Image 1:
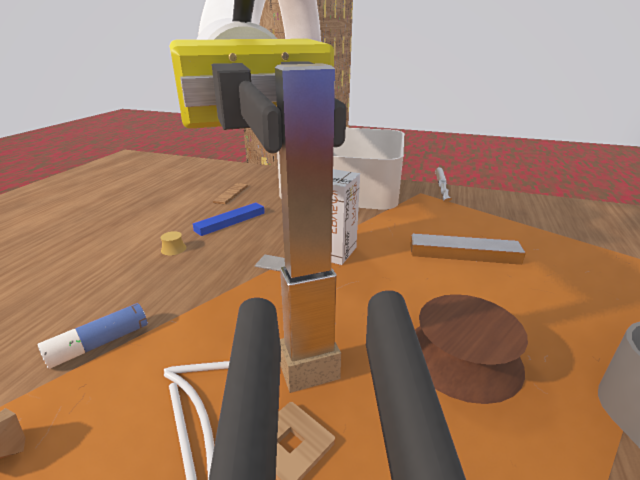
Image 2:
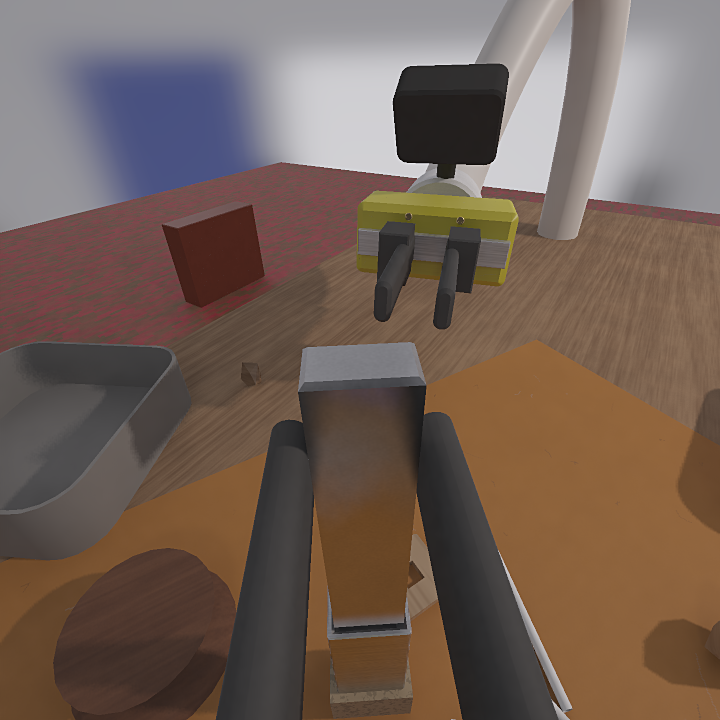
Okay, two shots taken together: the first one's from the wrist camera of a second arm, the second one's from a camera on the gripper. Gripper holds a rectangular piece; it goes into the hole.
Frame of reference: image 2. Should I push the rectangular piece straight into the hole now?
Yes. It's lined up and straight, so guide it straight in.
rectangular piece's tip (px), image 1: (307, 269)
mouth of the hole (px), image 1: (307, 271)
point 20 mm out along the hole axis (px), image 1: (307, 239)
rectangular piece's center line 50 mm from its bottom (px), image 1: (306, 185)
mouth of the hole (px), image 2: (367, 606)
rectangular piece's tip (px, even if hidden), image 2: (367, 604)
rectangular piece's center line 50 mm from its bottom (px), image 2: (365, 523)
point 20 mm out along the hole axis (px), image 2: (366, 578)
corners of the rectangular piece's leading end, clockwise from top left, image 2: (337, 589), (395, 586), (399, 620), (338, 624)
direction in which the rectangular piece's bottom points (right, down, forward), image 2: [0.02, 0.80, 0.59]
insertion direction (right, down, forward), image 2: [0.03, 0.81, 0.59]
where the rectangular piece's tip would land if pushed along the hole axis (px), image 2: (367, 606)
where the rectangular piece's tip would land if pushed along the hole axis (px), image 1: (307, 271)
